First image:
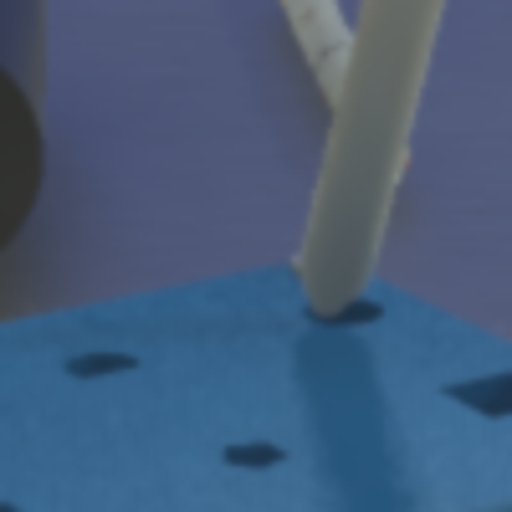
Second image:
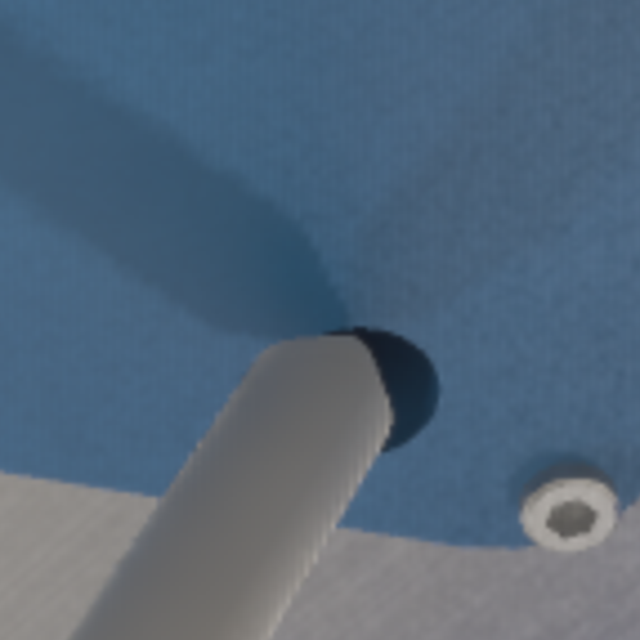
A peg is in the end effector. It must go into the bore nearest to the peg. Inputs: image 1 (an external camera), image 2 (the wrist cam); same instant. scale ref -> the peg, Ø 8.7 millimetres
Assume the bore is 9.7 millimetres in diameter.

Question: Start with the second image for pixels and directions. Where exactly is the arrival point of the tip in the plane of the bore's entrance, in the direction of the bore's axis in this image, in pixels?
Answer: x=344, y=341
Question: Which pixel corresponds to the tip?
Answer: x=346, y=358
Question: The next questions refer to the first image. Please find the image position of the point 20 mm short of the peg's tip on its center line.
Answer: x=359, y=171
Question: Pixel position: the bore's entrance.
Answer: x=343, y=311
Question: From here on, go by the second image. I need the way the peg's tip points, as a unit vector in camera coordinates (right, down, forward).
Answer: [0.44, -0.52, 0.73]
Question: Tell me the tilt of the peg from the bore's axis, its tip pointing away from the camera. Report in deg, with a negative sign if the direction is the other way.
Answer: 6.2
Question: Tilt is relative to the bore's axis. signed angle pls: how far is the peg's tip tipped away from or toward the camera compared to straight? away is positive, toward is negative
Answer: +6.2°
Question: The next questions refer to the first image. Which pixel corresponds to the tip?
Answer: x=325, y=307
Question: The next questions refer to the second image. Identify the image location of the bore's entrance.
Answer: x=356, y=393
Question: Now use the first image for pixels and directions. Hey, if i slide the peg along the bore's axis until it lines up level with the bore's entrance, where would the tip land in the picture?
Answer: x=325, y=321
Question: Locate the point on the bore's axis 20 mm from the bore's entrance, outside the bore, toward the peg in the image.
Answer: x=342, y=150
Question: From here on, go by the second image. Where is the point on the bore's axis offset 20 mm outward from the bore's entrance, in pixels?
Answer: x=375, y=619
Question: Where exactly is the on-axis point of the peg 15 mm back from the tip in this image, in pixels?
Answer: x=258, y=498
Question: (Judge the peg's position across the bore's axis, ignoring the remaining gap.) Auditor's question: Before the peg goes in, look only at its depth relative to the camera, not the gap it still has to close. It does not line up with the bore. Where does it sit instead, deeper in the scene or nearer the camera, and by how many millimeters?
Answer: Nearer the camera, 3.9 mm
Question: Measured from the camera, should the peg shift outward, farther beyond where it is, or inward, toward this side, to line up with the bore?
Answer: Outward
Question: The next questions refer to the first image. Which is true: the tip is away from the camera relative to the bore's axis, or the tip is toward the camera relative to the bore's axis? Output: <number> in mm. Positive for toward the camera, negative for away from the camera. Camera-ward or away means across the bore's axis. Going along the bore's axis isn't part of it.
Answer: 3.3
